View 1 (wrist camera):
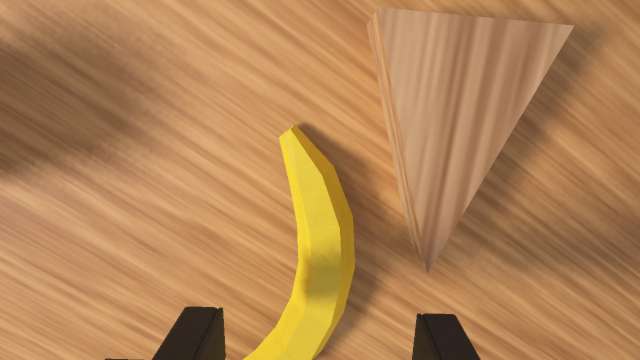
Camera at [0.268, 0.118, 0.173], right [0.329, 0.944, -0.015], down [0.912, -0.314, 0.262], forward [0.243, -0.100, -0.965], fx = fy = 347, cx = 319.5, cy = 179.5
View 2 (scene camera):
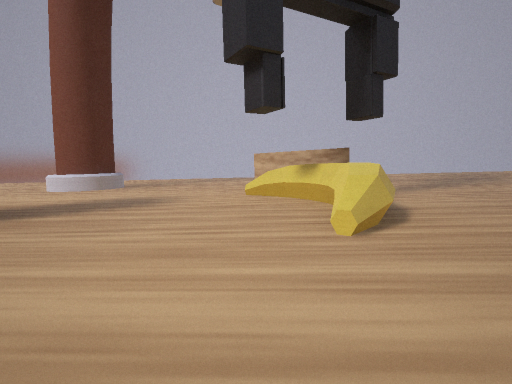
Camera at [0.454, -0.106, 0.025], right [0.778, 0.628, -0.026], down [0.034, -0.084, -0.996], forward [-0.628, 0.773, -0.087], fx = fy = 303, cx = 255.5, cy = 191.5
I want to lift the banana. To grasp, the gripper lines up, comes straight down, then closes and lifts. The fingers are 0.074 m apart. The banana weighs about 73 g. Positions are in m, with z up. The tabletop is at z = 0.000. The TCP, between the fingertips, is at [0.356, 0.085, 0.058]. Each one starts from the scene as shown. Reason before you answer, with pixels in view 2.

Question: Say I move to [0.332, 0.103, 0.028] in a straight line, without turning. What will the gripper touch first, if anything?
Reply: Path of the gripper's tip: [319, 115] to [302, 160]
Height above the table: 0.058 m to 0.028 m
After 0.029 m, a finger hits the triangular block at [335, 148].
Answer: The triangular block

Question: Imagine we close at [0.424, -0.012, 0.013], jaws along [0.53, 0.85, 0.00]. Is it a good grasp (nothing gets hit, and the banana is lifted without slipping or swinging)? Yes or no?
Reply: Open fingertips: [260, 210] and [463, 194]
Their height above the table: 0.013 m
Way in: clear.
Between the pads: nothing. They close 0.007 m to the side of it.
Answer: No

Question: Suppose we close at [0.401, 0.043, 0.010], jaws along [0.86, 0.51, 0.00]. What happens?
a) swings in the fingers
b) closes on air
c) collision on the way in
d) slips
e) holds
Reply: Open fingertips: [287, 195] and [444, 193]
Their height above the table: 0.010 m
Way in: clear.
The fingers overlap it by 0.015 m from their tips.
Width at the pads: 0.028 m
Once gripped, the pads press on it head-on.
Weight: about 73 g
Center of mass: [323, 185], 0.045 m horizontally from the middle of where it's gripped
The pads can hold that.
Answer: e

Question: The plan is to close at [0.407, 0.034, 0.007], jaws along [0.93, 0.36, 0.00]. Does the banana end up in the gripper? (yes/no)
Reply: Open fingertips: [290, 201] and [463, 203]
Their height above the table: 0.007 m
Way in: clear.
The fingers overlap it by 0.018 m from their tips.
Width at the pads: 0.028 m
Once gripped, the pads press on it about 5° from head-on.
Weight: about 73 g
Center of mass: [323, 185], 0.050 m horizontally from the middle of where it's gripped
The pads can hold that.
Answer: yes

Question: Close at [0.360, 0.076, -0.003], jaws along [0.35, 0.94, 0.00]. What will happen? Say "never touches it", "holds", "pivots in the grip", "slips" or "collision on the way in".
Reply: Open fingertips: [273, 211] and [357, 201]
Their height above the table: -0.003 m
Way in: a finger hits the table at [347, 197].
Answer: collision on the way in
